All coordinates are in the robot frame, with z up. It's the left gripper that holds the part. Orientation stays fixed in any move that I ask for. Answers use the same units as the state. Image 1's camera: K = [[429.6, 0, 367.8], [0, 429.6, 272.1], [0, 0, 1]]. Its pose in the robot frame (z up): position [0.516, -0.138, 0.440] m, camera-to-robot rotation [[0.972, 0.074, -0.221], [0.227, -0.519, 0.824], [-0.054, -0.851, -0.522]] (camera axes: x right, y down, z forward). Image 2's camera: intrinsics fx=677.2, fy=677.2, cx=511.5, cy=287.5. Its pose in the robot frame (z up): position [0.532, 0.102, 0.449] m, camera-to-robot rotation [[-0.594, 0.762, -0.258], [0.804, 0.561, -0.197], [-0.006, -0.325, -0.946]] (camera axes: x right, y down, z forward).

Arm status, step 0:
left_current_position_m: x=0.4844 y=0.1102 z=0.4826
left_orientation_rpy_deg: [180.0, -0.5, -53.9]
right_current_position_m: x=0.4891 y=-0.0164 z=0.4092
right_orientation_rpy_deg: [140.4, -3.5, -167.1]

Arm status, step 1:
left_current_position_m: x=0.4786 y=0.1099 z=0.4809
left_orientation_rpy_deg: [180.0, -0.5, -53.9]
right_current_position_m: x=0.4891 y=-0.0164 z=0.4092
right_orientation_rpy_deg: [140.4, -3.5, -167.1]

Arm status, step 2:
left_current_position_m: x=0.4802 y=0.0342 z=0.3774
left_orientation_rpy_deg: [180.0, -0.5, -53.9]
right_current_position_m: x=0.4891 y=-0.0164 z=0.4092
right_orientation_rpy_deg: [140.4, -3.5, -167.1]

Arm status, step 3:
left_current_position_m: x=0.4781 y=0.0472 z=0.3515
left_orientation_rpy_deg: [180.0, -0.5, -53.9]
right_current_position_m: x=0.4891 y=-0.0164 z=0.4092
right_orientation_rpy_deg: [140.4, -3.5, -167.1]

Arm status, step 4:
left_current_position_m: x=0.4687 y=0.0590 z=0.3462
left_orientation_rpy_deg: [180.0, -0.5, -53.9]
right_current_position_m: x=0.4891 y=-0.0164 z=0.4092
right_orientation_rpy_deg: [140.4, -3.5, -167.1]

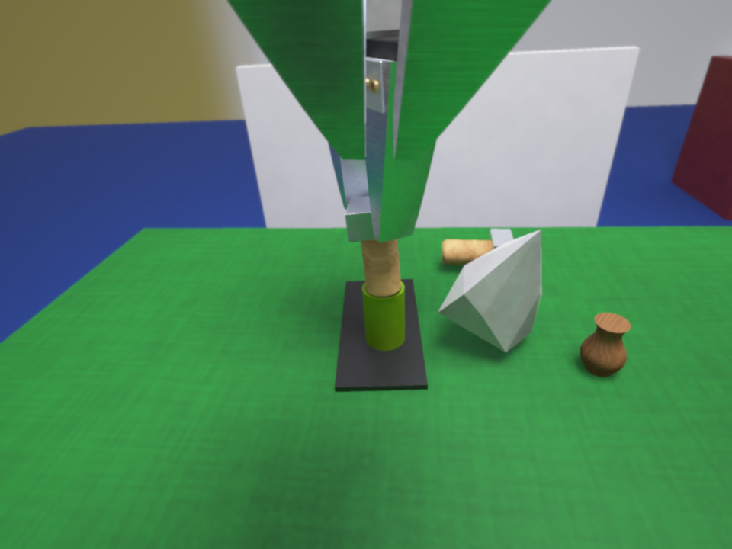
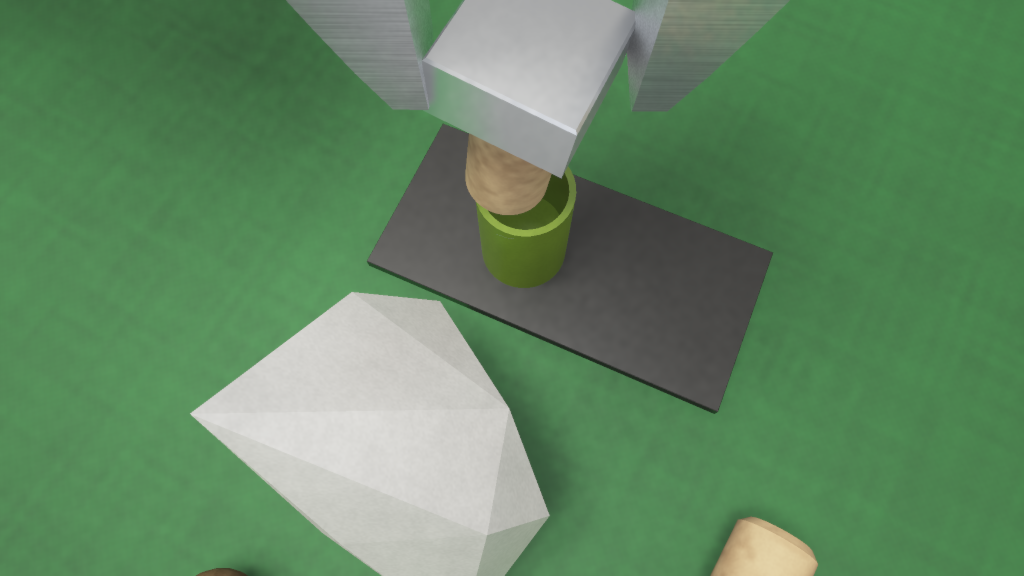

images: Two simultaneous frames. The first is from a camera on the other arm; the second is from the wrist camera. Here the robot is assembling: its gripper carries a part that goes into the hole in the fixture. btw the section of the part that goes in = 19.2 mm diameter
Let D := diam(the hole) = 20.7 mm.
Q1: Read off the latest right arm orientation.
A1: [140.4, -3.5, -167.1]
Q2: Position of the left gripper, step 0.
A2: x=0.4844 y=0.1102 z=0.4826
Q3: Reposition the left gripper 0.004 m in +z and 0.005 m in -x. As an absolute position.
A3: x=0.4637 y=0.0590 z=0.3502
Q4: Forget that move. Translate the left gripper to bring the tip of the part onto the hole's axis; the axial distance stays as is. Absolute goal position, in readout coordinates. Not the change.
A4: x=0.4672 y=0.0636 z=0.3462
